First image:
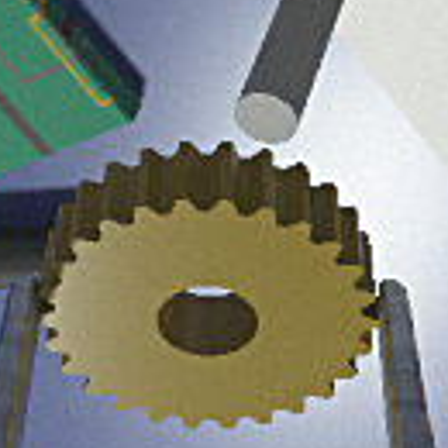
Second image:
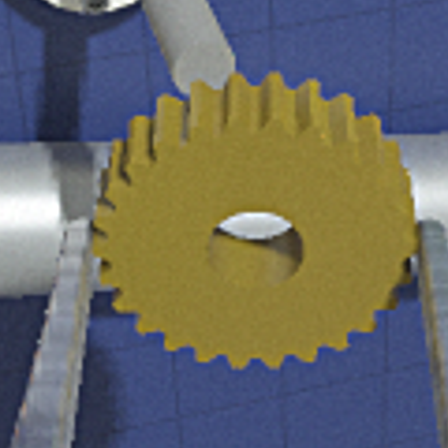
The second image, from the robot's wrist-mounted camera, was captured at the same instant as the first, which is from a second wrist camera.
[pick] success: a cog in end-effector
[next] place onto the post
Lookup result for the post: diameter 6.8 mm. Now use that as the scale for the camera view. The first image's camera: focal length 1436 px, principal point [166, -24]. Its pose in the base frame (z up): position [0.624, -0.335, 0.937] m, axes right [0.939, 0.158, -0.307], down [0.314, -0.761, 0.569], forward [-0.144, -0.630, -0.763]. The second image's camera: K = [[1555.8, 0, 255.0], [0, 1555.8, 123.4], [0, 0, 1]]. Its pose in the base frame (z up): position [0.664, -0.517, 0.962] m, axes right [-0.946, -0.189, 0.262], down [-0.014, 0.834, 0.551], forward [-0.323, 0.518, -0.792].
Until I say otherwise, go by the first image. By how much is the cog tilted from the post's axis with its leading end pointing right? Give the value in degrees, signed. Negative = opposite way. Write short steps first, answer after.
Leading end at [209, 261]
10 mm back along its center line: [206, 349]
If it were straight, that would be at [175, 346]
The difference has a component of 29.7 px right
At about 11.87 px/mm, that's 29.7 / 11.87 = 2.5 mm
Its tail end leans asin(2.5 / 10) = 14° that way, so its leading end points left
Answer: -14

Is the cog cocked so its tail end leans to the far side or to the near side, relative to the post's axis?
Near side

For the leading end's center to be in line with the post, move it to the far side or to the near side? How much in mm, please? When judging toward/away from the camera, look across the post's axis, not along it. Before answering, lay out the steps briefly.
The first image: leading end at [209, 261], post at [265, 119]
The second image: leading end at [255, 202], post at [204, 70]
Let g be the gap along the axis, d the offset away from the first image's camera, and s the offset to the right in the first image
s ≈ 0.0 mm
In the first image it looks 13.8 mm out along the axis: 0.69 g + 0.72 d = 13.8
In the second image it looks 13.2 mm out along the axis: 0.57 g - 0.68 d - 0.46 s = 13.2
Solving: g = 21.5 mm, d = -1.4 mm
Answer: 1.4 mm to the far side
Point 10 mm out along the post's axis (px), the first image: [239, 185]
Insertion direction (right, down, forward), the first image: [0.31, -0.57, 0.76]
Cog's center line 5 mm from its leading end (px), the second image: [255, 236]
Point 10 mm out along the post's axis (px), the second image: [228, 123]
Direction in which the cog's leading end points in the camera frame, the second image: [0.00, -0.58, 0.81]
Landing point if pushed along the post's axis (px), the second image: [201, 81]
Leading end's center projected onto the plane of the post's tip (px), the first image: [269, 110]
